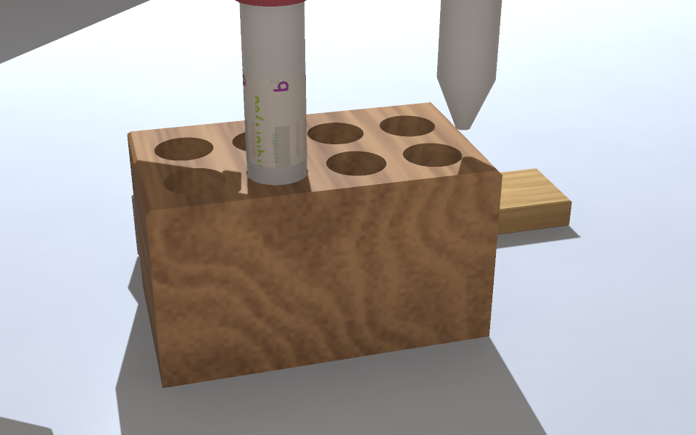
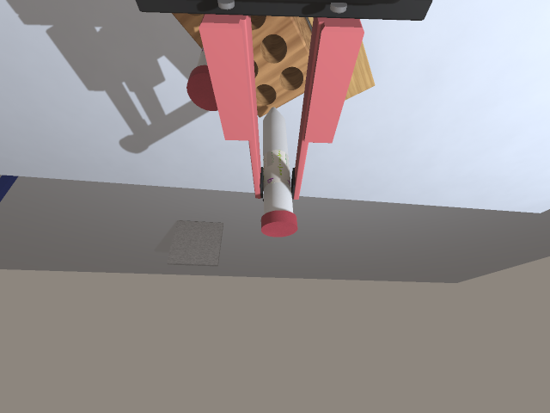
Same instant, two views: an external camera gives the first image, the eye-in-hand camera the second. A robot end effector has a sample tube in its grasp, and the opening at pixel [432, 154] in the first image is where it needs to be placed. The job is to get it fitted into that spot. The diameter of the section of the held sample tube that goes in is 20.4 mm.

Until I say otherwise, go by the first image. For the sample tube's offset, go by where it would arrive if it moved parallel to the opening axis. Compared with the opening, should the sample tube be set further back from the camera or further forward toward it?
Further forward
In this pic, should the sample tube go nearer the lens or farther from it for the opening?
Nearer
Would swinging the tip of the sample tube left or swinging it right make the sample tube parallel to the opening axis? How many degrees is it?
0°
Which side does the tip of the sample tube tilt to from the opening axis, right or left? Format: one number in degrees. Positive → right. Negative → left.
0
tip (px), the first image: (462, 127)
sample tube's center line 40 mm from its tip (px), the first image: (470, 16)
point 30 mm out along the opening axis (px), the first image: (436, 74)
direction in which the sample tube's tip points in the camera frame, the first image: [-0.02, 0.90, 0.43]
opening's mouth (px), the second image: (265, 95)
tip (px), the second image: (273, 109)
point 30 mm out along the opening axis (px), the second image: (264, 116)
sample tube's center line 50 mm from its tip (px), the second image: (275, 148)
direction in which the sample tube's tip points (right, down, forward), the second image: [-0.04, -0.86, 0.51]
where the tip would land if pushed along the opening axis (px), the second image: (273, 103)
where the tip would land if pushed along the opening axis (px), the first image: (461, 149)
